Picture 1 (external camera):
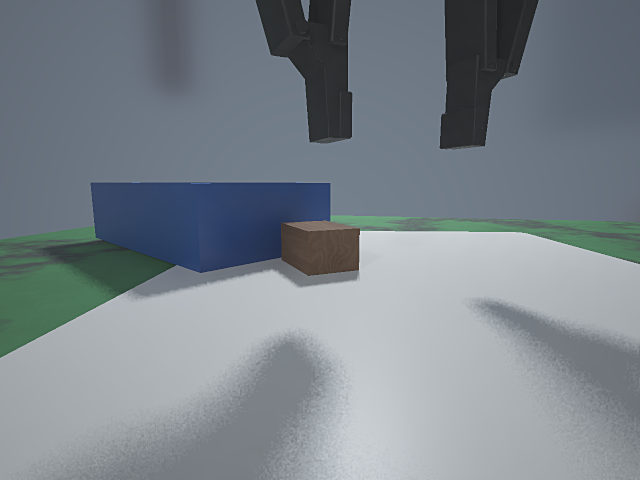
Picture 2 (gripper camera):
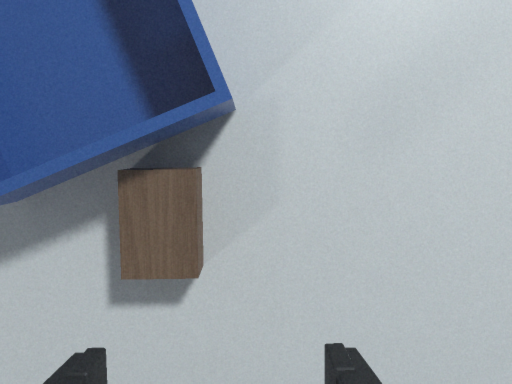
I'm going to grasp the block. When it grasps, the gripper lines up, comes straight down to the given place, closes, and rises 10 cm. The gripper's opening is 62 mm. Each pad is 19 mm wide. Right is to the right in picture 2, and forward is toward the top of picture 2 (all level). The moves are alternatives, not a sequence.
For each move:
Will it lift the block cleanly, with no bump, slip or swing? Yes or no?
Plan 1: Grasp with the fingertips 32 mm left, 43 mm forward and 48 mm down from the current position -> No
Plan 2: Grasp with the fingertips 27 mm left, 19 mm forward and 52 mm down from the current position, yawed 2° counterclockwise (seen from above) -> Yes
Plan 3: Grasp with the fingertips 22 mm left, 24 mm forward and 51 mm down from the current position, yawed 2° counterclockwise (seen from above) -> Yes
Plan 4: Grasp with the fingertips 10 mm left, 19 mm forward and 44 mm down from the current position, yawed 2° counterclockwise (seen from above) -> Yes
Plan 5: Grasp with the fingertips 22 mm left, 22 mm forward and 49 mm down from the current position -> Yes
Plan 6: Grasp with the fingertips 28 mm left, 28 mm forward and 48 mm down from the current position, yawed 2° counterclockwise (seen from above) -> Yes
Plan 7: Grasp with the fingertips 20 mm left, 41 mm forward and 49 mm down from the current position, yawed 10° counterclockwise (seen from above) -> Yes
